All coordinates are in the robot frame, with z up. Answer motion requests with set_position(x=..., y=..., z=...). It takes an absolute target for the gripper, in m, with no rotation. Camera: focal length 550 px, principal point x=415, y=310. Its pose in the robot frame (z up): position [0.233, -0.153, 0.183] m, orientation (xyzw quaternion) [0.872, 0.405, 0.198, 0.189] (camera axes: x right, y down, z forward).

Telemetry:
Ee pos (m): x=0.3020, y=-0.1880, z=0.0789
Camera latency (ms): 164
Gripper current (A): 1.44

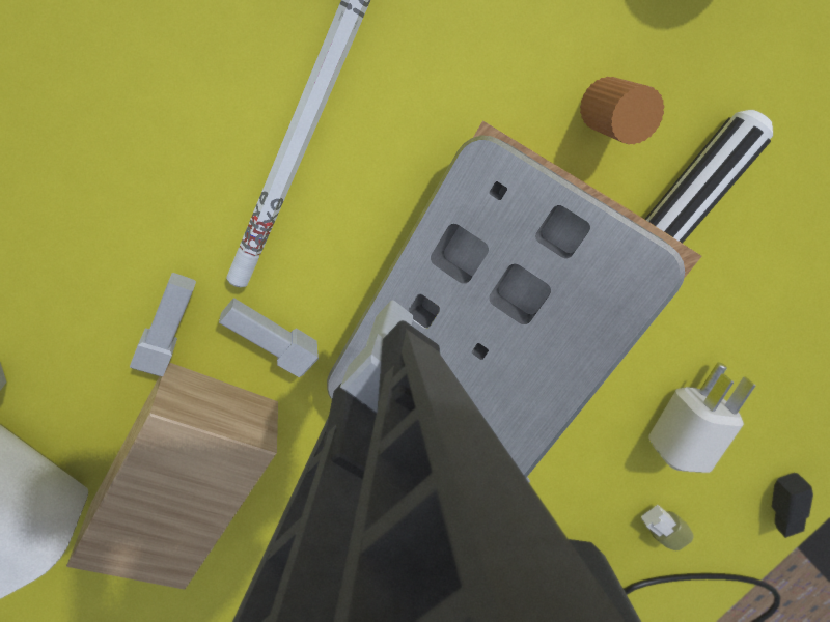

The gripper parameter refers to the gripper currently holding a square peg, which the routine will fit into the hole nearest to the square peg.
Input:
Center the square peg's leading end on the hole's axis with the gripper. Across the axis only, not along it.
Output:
set_position(x=0.3046, y=-0.1933, z=0.0791)
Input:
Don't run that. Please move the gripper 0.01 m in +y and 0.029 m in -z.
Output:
set_position(x=0.3020, y=-0.1780, z=0.0499)
